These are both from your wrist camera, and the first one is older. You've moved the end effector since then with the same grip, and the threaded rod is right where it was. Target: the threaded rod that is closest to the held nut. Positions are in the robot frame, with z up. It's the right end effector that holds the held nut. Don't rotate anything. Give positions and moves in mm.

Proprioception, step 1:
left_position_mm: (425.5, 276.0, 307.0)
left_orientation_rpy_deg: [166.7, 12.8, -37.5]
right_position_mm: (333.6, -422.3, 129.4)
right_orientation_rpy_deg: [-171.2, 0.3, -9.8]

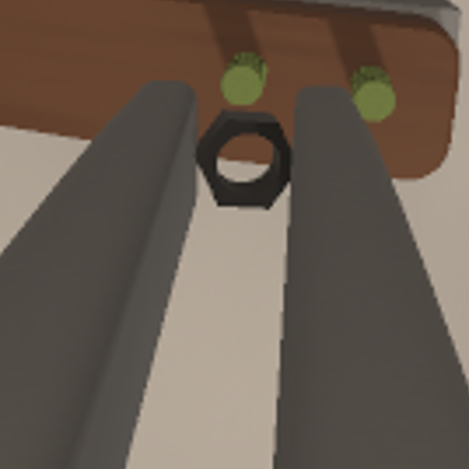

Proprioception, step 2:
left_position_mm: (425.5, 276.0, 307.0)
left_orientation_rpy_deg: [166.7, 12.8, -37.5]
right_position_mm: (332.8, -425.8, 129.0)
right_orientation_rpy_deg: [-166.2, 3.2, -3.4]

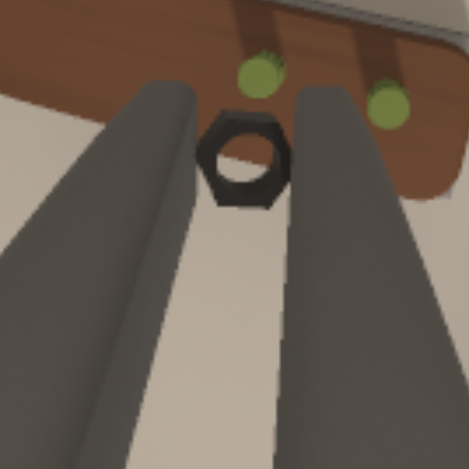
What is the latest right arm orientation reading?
[-166.2, 3.2, -3.4]
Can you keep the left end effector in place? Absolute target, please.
(425.5, 276.0, 307.0)
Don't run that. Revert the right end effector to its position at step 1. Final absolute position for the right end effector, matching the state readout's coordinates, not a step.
(333.6, -422.3, 129.4)
